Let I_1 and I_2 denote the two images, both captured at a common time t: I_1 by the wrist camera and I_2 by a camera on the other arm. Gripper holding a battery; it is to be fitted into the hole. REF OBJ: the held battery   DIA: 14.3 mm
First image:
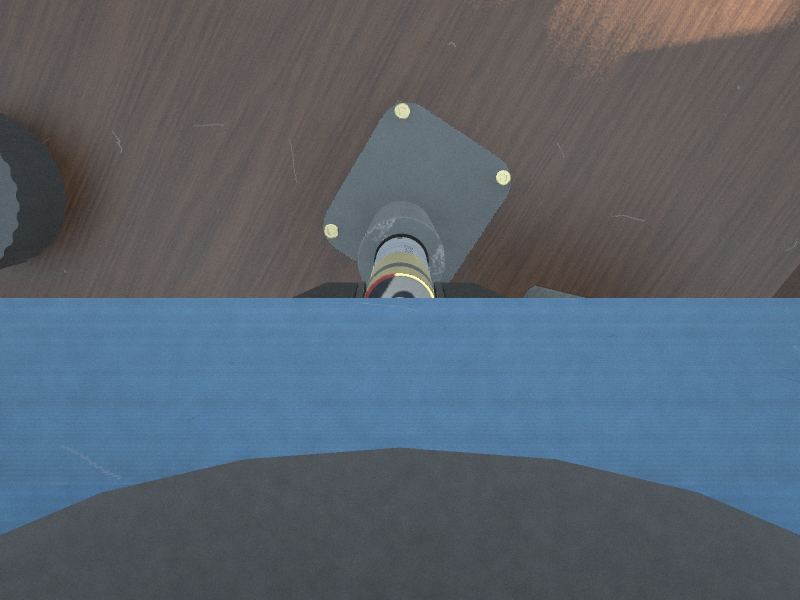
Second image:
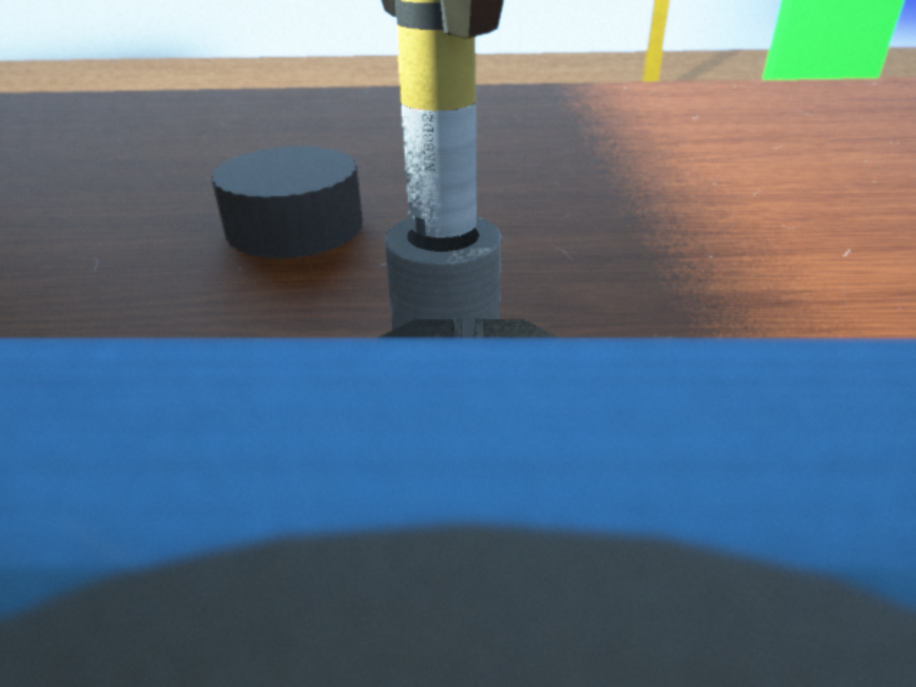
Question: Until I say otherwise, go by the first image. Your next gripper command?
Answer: It's lined up and straight, so push it straight in.
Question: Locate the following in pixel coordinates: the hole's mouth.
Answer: (401, 260)
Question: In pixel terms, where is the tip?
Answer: (401, 262)
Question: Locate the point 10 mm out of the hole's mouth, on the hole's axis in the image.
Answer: (401, 267)
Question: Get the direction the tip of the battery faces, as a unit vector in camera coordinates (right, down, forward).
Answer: [0.01, -0.25, 0.97]
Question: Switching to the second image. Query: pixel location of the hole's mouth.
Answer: (443, 235)
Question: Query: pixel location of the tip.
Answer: (443, 224)
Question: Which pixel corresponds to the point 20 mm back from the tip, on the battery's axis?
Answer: (439, 130)
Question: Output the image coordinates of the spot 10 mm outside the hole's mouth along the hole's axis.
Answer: (441, 191)
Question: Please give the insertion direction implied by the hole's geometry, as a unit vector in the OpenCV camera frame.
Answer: [0.01, 0.82, 0.57]
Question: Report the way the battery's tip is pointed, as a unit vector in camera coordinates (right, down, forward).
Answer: [0.01, 0.82, 0.57]
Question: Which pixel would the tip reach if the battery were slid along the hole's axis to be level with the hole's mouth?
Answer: (443, 234)
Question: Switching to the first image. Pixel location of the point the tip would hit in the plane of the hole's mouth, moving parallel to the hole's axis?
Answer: (401, 260)
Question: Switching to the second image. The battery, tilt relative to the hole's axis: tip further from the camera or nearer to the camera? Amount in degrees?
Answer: 0 degrees
